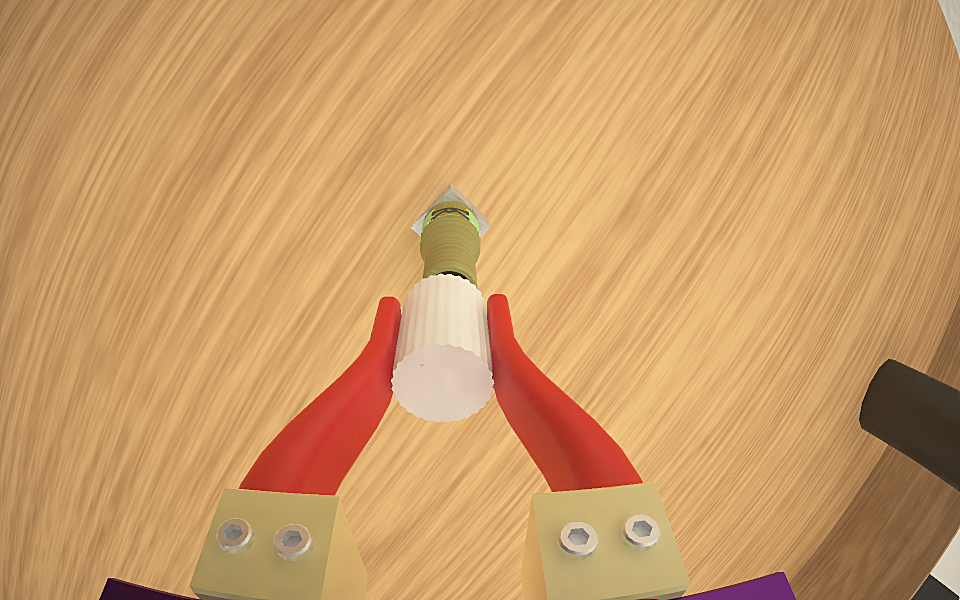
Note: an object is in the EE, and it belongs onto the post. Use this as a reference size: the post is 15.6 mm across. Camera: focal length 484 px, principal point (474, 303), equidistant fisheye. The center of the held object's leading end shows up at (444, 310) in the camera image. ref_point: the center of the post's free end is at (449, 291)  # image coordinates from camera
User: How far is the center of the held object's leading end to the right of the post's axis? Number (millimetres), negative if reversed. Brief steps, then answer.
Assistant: Leading end at (444, 310), post at (449, 291)
Gap along the axis ≈ 11.8 mm
Pushed straight on, it lands at (445, 287)
Its miss has a component of 4.3 px to the left
Scale that way ≈ 3.64 px/mm
Offset = 4.3 / 3.64 = 1.2 mm
So: -1.2
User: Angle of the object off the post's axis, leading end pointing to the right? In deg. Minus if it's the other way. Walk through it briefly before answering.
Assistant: Leading end at (444, 310)
20 mm back along its center line: (443, 358)
If it were straight, that would be at (443, 358)
The difference has a component of 0.0 px to the right
At about 4.58 px/mm, that's 0.0 / 4.58 = 0.0 mm
Its rear end leans asin(0.0 / 20) = 0° that way
So: 0
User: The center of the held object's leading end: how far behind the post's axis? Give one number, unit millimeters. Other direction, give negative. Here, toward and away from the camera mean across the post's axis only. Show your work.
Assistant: Leading end at (444, 310), post at (449, 291)
Gap along the axis ≈ 11.8 mm
Pushed straight on, it lands at (445, 287)
Its miss has a component of 3.7 px toward the viewer
Scale that way ≈ 3.18 px/mm
Offset = 3.7 / 3.18 = 1.2 mm
So: -1.2
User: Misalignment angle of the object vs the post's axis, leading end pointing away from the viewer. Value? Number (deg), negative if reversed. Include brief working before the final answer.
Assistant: Leading end at (444, 310)
20 mm back along its center line: (443, 358)
If it were straight, that would be at (443, 358)
The difference has a component of 0.0 px away from the viewer
At about 3.64 px/mm, that's 0.0 / 3.64 = 0.0 mm
Its rear end leans asin(0.0 / 20) = 0° that way
So: 0
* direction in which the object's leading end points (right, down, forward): [-0.04, -0.51, 0.86]
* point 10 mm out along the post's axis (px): (449, 310)
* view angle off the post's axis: 29 degrees
